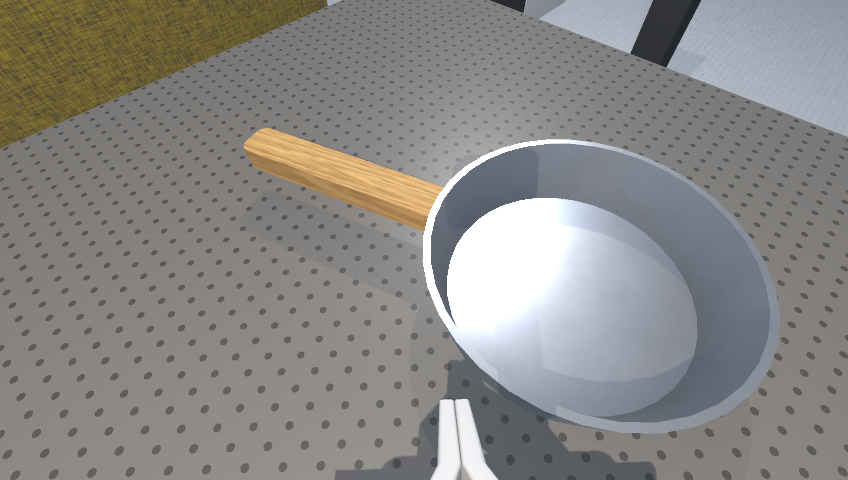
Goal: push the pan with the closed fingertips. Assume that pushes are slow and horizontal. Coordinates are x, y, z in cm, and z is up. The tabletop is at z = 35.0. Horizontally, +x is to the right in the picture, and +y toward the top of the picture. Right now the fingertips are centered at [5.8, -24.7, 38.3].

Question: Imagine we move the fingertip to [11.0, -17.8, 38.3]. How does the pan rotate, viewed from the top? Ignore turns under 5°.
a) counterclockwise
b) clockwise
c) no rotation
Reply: c
